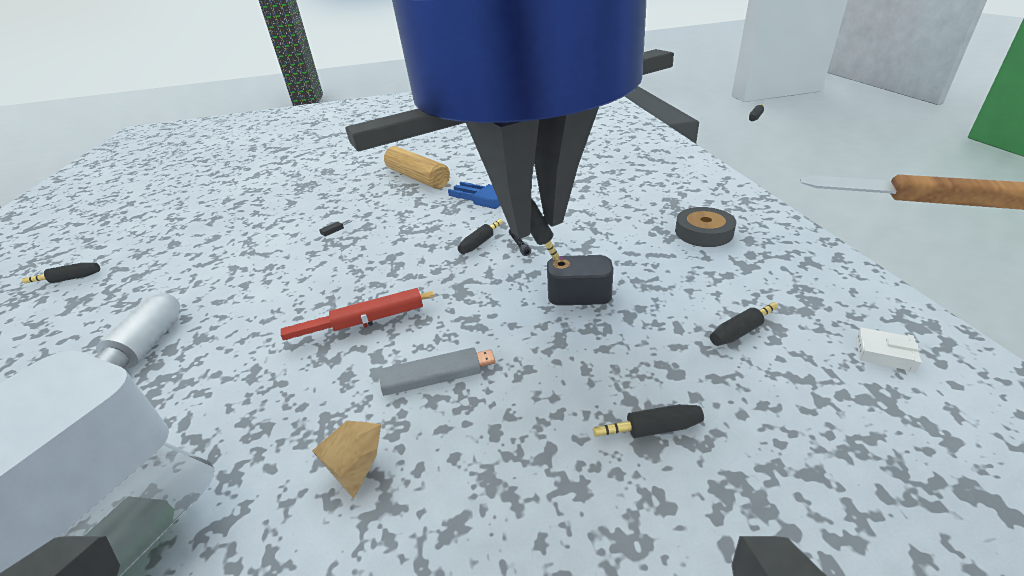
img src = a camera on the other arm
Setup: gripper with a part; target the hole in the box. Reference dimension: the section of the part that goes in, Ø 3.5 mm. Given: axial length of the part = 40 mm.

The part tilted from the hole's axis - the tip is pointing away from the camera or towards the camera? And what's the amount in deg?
Away, 9 degrees
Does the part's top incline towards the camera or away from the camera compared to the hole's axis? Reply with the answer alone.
Towards
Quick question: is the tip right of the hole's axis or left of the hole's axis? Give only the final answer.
Left
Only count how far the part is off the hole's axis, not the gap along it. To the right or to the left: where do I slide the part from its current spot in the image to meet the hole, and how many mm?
To the right, 2.2 mm
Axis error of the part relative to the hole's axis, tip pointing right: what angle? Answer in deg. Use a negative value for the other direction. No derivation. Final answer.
23
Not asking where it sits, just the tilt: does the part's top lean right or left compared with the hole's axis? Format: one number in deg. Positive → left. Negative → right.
23
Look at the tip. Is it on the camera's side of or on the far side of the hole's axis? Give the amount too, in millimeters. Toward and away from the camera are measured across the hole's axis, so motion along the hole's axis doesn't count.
Camera's side, 3.7 mm
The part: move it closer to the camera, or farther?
Farther
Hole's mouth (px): (561, 263)
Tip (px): (556, 258)
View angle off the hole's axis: 57 degrees
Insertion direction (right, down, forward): [0.07, 0.81, 0.58]
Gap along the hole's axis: 5.5 mm
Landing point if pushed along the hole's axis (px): (557, 268)
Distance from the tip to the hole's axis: 4.2 mm
